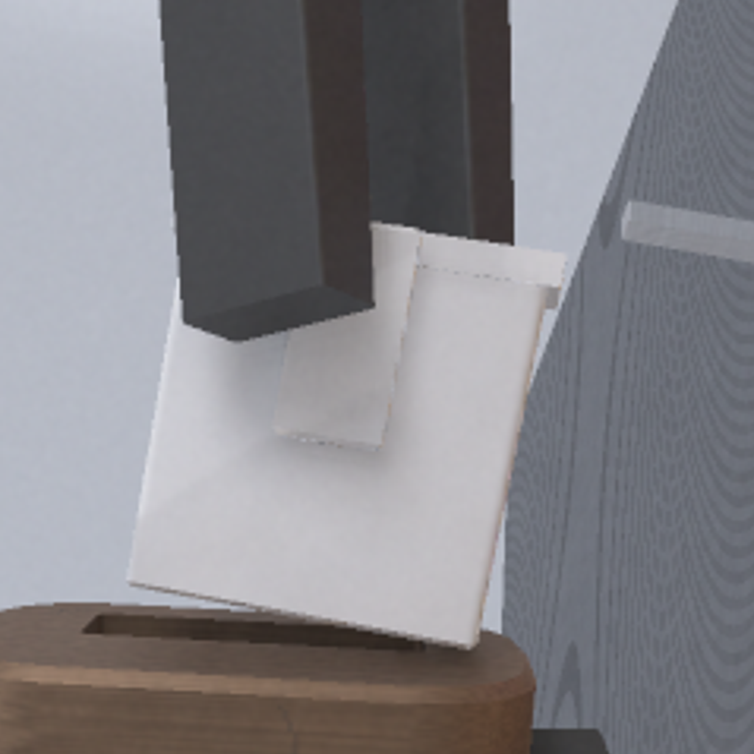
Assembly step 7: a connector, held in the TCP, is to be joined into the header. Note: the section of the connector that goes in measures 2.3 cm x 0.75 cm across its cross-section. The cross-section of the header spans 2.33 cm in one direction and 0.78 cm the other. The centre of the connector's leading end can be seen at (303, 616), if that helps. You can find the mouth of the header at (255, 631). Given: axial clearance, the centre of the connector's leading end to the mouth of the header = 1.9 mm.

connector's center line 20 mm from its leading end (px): (360, 309)
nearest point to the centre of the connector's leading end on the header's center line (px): (256, 604)
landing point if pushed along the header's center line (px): (301, 645)
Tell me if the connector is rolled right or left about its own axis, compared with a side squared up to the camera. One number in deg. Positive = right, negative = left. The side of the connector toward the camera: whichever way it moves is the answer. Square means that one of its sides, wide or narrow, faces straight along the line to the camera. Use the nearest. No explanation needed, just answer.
-7.0
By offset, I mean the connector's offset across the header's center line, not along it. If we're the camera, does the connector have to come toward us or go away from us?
away from us
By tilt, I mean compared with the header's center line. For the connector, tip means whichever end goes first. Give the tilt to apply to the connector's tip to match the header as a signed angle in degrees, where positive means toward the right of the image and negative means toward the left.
+8.0°
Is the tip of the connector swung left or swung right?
It's swung left.
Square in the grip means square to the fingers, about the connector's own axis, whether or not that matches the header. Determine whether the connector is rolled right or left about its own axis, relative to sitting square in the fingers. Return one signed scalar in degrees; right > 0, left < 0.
+26.6
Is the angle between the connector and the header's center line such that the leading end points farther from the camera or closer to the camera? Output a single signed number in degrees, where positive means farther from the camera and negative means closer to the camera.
-8.4
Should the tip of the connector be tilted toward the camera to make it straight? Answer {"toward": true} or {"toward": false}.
{"toward": false}
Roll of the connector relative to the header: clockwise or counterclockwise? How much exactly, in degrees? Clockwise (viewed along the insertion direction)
clockwise, 5.0°
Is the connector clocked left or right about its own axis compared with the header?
left
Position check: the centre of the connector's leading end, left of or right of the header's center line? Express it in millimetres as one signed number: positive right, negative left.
+3
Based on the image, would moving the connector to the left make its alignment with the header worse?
No
